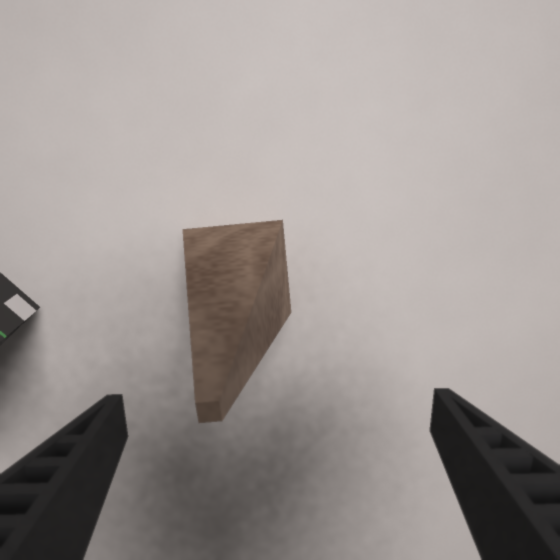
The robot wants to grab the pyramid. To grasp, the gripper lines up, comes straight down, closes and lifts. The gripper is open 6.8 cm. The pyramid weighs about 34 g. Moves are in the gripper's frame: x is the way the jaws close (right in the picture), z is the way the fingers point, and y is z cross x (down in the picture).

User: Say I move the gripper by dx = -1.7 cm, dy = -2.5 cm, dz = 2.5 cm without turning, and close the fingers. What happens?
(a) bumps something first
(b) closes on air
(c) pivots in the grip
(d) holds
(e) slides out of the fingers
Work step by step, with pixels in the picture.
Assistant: Open fingertips: (75, 272) and (343, 268)
Their height above the table: 6.9 cm
Way in: clear.
Between the pads: nothing. They close 1.0 cm to the side of it.
Answer: b
